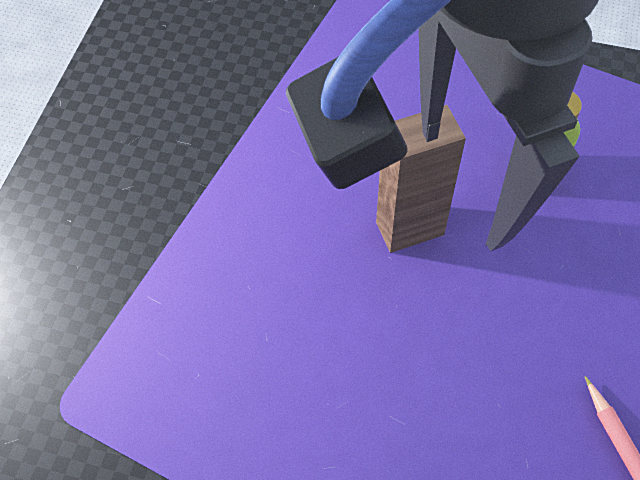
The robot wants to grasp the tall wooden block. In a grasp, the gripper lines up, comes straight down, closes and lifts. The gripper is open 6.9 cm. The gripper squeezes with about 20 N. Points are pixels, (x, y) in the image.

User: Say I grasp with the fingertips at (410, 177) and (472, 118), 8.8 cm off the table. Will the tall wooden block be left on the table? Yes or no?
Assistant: Yes
